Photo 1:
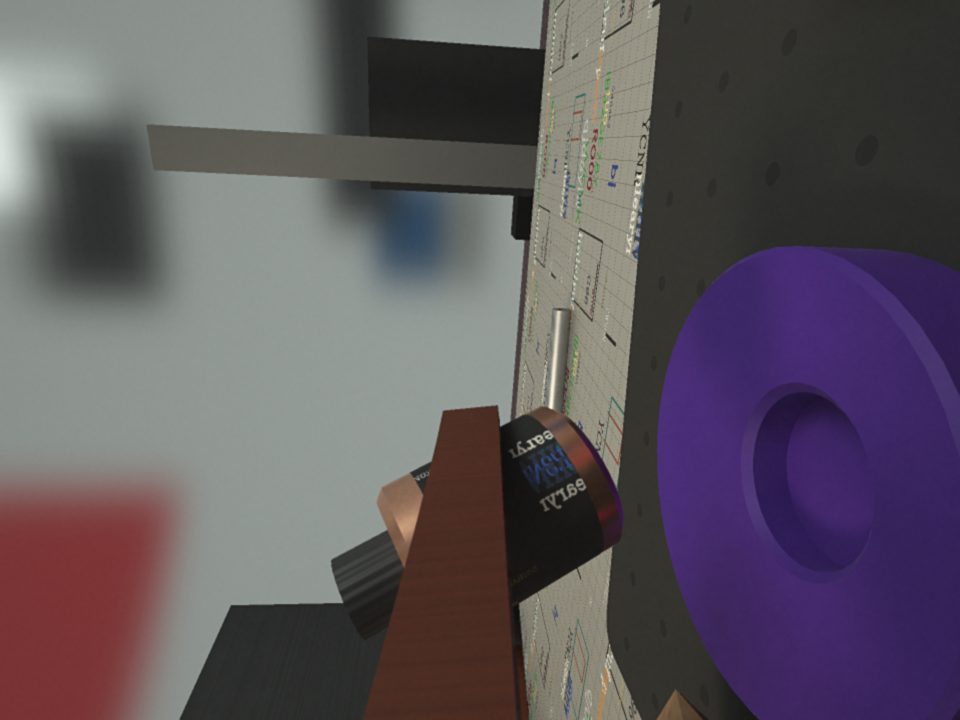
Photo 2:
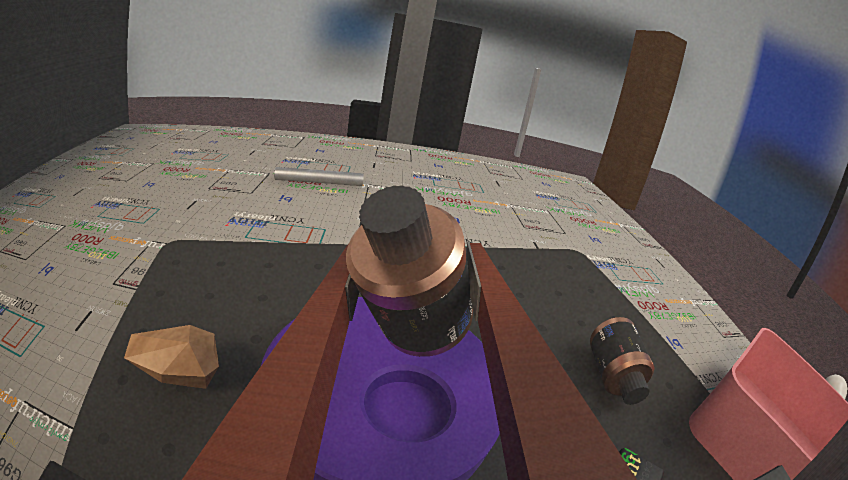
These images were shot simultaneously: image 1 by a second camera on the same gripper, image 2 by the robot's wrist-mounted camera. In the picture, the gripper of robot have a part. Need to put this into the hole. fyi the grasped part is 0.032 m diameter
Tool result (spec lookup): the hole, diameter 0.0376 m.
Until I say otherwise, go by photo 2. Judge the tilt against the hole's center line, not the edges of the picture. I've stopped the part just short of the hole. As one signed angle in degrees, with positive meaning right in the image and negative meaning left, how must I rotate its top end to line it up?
15°

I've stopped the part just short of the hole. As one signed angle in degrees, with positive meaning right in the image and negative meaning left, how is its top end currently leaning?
-15°

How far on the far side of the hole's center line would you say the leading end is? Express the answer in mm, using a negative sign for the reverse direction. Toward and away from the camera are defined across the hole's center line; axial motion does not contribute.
3.4

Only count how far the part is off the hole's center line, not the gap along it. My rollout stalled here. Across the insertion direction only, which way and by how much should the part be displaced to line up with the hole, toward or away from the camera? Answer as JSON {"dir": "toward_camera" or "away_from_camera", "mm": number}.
{"dir": "toward_camera", "mm": 3.4}

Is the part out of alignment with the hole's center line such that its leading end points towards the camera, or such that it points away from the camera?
Away

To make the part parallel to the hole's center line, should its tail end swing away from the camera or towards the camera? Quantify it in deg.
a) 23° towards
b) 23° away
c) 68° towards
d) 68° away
b
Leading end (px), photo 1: (581, 469)
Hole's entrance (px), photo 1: (795, 479)
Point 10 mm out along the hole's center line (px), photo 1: (751, 479)
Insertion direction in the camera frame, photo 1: [1.00, 0.02, 0.09]
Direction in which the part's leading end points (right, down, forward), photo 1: [0.88, -0.41, 0.25]
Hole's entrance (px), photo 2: (408, 400)
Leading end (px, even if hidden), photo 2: (427, 316)
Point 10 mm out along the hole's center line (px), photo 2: (412, 386)
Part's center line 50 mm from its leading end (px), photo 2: (394, 216)
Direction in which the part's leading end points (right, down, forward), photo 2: [0.17, 0.65, 0.74]
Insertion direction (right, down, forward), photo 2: [-0.17, 0.86, 0.48]
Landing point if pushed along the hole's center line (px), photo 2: (408, 394)
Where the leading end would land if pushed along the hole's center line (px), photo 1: (786, 470)
